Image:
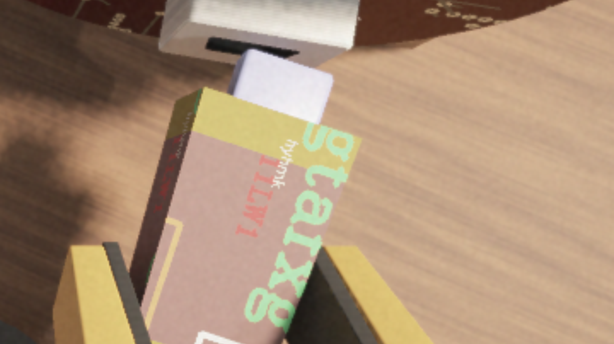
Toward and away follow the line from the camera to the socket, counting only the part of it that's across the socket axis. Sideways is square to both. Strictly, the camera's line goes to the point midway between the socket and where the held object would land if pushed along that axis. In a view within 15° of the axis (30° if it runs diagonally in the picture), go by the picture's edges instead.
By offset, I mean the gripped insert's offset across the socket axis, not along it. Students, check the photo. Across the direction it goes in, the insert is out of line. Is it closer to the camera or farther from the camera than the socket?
Closer
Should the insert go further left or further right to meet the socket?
left
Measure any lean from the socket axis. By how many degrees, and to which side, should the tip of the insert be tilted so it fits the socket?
7.3° to the left
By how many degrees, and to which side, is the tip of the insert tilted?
7.3° to the right
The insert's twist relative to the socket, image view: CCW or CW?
CW
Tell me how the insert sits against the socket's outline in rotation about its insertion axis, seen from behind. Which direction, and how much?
Clockwise, 4.5 degrees
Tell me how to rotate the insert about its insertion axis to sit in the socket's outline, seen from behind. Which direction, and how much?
Counterclockwise, 4.5 degrees
